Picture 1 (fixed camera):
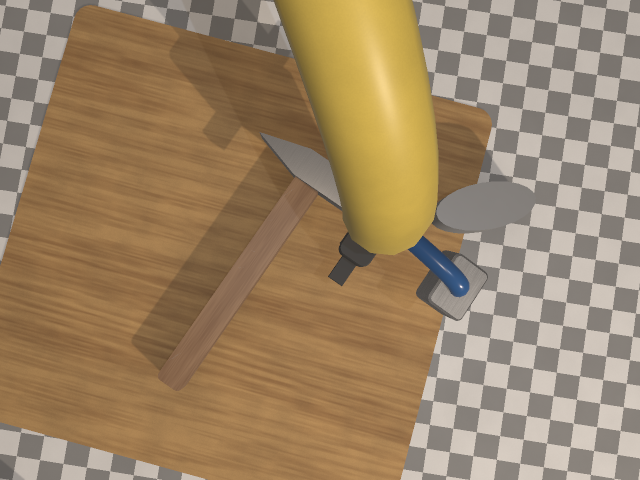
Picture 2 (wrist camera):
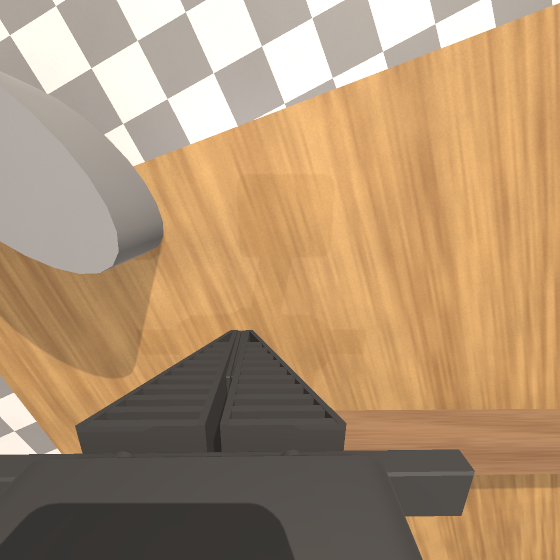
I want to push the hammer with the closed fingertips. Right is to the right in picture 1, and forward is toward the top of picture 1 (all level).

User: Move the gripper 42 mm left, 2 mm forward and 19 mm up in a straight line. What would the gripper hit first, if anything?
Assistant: Nothing
